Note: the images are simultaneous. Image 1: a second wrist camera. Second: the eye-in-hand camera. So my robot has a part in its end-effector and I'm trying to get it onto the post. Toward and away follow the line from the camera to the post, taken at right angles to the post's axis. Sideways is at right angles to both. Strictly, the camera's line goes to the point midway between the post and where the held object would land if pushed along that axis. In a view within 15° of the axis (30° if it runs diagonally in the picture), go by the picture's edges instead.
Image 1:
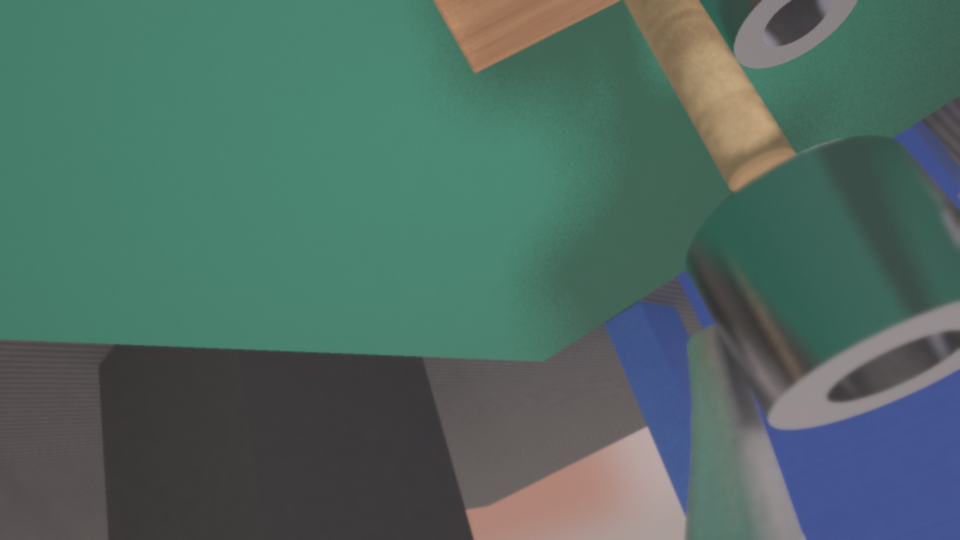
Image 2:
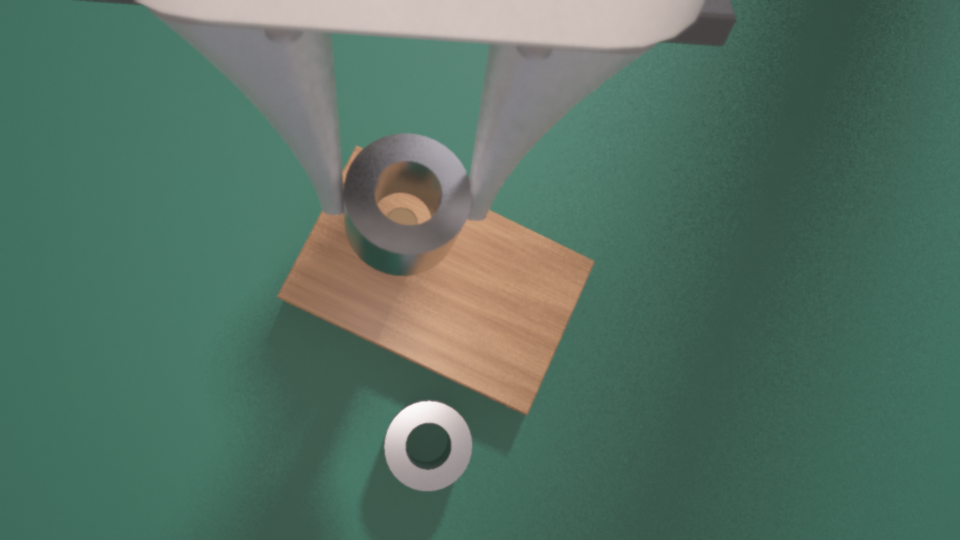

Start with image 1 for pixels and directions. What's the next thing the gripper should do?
Swing the part's rear end 3° left and 6° away from the camera, pivoting on its leading end. Then guide it straight on.
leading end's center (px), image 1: (793,219)
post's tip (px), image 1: (764,174)
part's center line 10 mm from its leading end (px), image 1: (842,291)
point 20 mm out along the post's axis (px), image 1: (855,327)
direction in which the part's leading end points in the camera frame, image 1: [-0.27, -0.79, 0.55]
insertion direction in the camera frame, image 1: [-0.29, -0.85, 0.44]
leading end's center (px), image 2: (401,221)
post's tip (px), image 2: (401,223)
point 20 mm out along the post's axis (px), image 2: (401,203)
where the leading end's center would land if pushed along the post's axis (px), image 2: (401,226)
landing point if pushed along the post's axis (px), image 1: (767,176)
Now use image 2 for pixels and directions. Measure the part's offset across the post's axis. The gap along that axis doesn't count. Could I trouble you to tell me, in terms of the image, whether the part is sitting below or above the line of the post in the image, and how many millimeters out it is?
Below, 0.9 mm
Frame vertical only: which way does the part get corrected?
Toward the top
